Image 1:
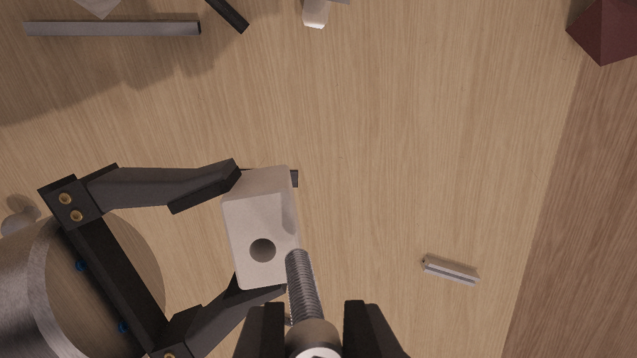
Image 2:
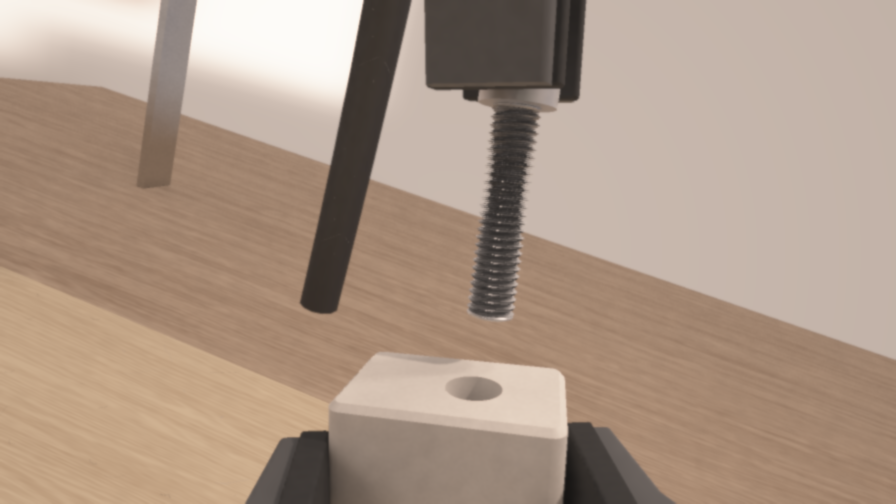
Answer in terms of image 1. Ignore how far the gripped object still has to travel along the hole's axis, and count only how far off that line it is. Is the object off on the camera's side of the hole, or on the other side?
the camera's side
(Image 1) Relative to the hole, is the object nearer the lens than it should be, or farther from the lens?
Nearer
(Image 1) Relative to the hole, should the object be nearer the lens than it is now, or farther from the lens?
Farther
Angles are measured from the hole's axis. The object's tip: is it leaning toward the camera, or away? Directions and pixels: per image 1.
toward
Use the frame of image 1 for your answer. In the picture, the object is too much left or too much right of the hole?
Too much right
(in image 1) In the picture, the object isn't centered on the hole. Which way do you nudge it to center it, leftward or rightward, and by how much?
Leftward, 13.5 mm
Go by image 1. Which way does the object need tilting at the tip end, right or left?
Right
